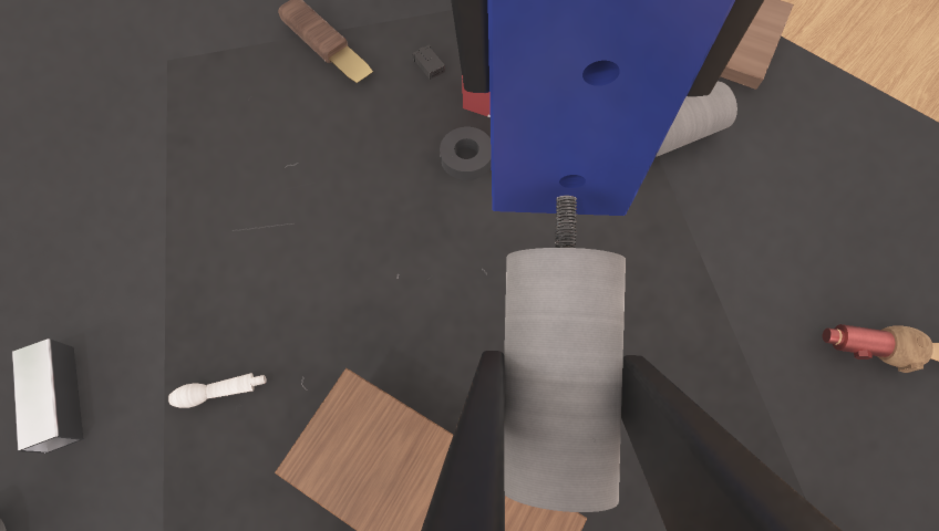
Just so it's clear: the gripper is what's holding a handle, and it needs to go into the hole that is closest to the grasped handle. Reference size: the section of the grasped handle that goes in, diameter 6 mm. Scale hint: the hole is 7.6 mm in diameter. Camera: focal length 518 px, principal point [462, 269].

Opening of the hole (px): [572, 181]
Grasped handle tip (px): [566, 198]
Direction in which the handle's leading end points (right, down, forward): [0.06, -0.99, 0.15]
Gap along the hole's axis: 4.7 mm
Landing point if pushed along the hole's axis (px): [566, 184]
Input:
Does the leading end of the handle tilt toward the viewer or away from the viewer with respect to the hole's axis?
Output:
Toward
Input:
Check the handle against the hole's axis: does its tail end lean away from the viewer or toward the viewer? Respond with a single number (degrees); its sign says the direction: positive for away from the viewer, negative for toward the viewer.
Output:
12
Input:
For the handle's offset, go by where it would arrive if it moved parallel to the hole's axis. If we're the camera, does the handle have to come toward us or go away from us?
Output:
toward us
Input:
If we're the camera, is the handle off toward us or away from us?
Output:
away from us
